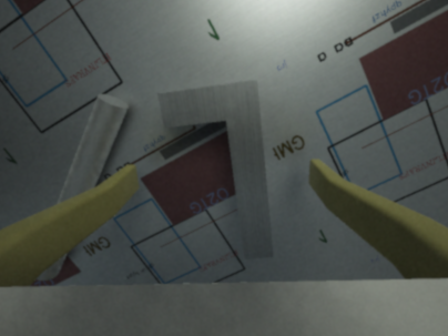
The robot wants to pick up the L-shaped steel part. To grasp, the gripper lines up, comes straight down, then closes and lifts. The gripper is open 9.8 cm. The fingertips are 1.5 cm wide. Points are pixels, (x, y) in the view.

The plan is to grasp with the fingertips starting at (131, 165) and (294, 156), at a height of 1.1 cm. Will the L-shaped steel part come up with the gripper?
Yes.
